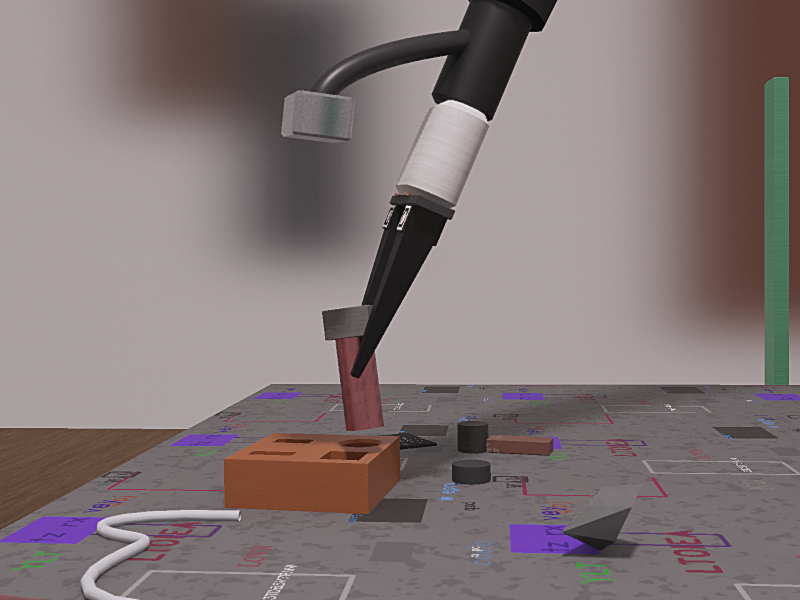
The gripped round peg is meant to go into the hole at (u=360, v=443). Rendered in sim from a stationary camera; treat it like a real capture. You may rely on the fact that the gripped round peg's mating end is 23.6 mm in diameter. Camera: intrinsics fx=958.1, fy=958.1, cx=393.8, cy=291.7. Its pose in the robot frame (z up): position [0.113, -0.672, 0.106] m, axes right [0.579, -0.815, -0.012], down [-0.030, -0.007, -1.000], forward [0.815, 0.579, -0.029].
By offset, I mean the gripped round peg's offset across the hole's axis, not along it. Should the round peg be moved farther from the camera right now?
Yes
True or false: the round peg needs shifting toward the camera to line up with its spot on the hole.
False
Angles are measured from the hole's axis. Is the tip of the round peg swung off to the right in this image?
Yes.
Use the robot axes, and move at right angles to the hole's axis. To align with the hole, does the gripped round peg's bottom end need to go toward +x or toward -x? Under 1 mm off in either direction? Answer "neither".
+x
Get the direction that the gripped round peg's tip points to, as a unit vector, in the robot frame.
[-0.01, -0.14, -0.99]
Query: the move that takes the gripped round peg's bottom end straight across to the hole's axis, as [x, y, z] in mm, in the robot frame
[26.2, 23.4, 0.0]
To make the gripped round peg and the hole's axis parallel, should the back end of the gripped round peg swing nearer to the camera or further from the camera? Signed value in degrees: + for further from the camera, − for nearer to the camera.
-5
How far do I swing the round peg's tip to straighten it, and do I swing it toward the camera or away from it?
5°, away from the camera
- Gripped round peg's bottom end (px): [365, 428]
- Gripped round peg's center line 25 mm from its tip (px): [360, 387]
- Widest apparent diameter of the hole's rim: 38 px
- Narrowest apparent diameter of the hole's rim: 7 px
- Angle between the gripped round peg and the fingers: 30°
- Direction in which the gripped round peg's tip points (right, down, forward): [0.12, 0.99, -0.06]
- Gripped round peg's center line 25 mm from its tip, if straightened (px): [364, 387]
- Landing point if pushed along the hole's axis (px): [365, 453]
